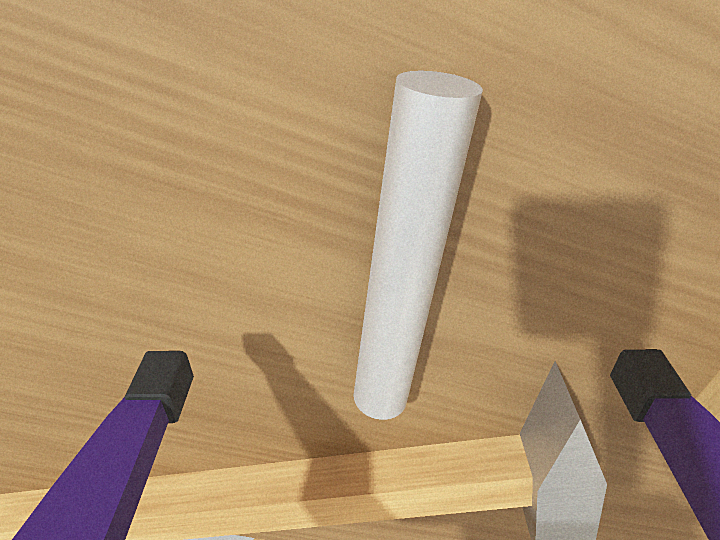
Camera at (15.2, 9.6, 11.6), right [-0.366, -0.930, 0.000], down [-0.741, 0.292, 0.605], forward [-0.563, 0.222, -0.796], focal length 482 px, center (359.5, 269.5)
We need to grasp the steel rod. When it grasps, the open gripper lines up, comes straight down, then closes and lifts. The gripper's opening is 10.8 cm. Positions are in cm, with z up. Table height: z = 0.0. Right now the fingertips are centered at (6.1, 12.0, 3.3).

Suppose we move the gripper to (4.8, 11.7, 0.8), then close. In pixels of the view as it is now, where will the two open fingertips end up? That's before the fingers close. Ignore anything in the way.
(246, 328) and (594, 327)

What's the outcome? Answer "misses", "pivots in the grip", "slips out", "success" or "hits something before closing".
success
